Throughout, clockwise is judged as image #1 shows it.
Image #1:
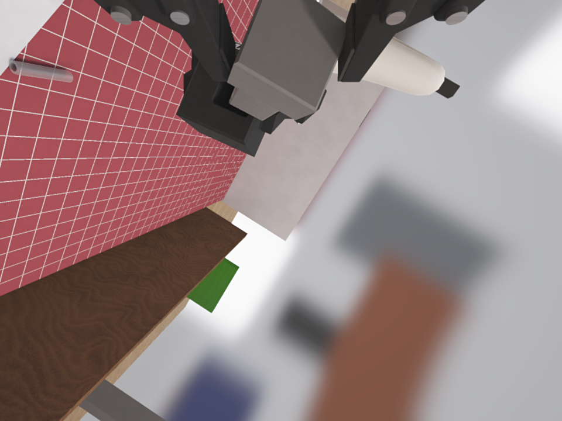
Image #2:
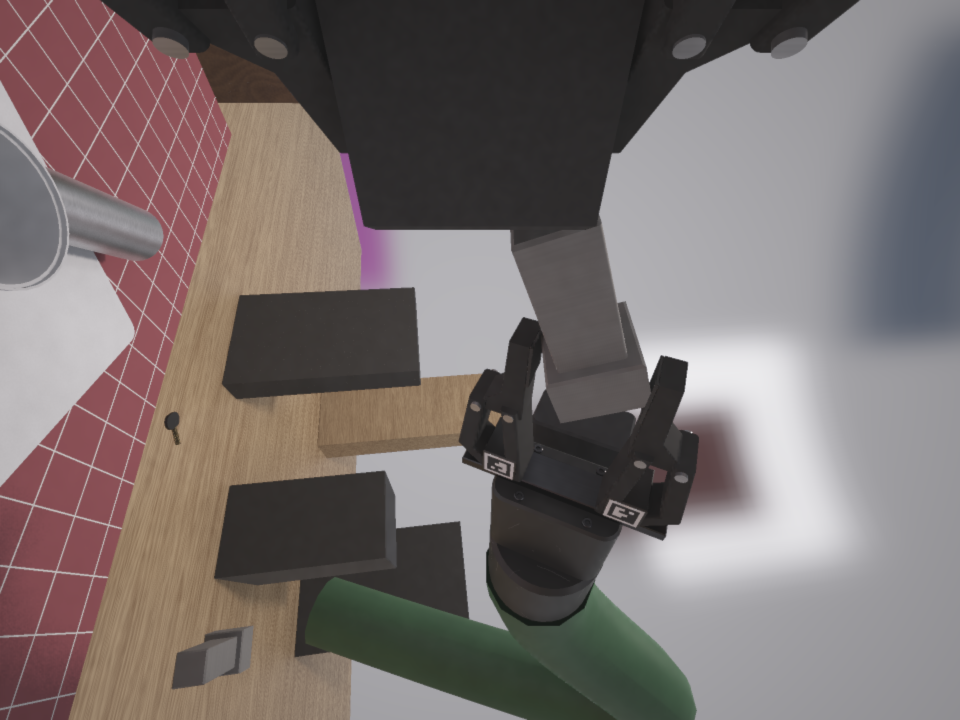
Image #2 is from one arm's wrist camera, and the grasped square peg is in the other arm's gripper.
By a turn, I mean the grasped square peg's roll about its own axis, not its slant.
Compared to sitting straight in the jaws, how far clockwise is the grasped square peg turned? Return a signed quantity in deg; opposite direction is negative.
24
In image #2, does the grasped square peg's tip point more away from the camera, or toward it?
Toward
